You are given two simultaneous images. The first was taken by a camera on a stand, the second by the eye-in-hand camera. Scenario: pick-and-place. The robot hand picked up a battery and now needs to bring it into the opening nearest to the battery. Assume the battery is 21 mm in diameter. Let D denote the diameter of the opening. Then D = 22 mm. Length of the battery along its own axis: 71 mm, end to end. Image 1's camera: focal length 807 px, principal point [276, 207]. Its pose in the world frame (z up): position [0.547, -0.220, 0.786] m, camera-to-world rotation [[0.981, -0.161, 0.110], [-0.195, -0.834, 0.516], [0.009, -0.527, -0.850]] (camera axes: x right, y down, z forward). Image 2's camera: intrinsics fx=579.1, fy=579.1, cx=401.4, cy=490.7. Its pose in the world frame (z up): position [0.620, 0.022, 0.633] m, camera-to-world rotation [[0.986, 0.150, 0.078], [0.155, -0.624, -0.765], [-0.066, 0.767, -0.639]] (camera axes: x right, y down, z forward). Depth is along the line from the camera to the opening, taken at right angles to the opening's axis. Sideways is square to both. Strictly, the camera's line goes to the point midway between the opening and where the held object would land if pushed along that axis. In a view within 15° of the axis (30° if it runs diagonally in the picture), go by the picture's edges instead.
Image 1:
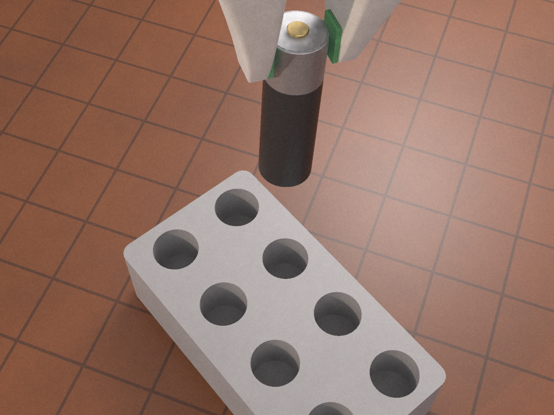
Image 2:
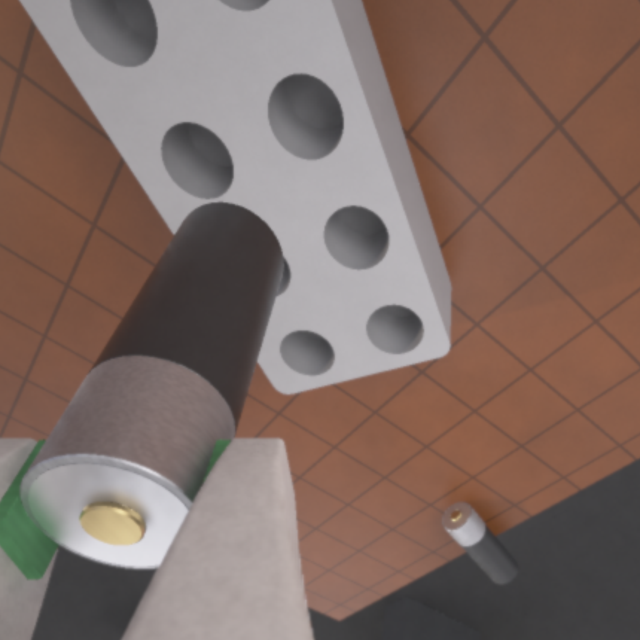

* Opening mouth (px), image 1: [285, 258]
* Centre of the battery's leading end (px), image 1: [284, 166]
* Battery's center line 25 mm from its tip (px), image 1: [288, 124]
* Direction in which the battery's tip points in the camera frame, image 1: [-0.05, 0.59, 0.81]
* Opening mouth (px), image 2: [305, 118]
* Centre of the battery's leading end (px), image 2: [231, 255]
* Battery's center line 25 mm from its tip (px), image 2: [203, 320]
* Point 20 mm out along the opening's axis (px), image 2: [293, 145]
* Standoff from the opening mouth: 77.6 mm
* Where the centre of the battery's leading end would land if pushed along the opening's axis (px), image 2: [300, 118]
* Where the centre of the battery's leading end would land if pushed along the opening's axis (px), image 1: [282, 259]
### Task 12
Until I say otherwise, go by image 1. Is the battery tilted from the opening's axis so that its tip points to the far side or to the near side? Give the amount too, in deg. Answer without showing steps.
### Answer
4 deg to the near side
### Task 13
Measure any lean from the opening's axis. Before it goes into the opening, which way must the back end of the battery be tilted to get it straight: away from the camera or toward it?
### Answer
The back end must be tilted 4° toward the camera.
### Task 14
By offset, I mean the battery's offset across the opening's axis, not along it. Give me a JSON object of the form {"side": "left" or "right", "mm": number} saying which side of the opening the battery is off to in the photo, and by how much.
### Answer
{"side": "left", "mm": 1.5}
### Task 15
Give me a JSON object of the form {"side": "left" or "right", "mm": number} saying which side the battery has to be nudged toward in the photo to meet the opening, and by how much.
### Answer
{"side": "right", "mm": 1.5}
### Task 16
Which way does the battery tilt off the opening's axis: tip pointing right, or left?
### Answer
Left
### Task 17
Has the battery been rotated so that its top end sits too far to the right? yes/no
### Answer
yes
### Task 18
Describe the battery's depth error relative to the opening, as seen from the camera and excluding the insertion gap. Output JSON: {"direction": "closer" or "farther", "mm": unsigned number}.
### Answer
{"direction": "closer", "mm": 0.7}
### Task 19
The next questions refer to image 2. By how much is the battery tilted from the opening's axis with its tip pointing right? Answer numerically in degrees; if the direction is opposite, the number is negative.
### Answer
-1
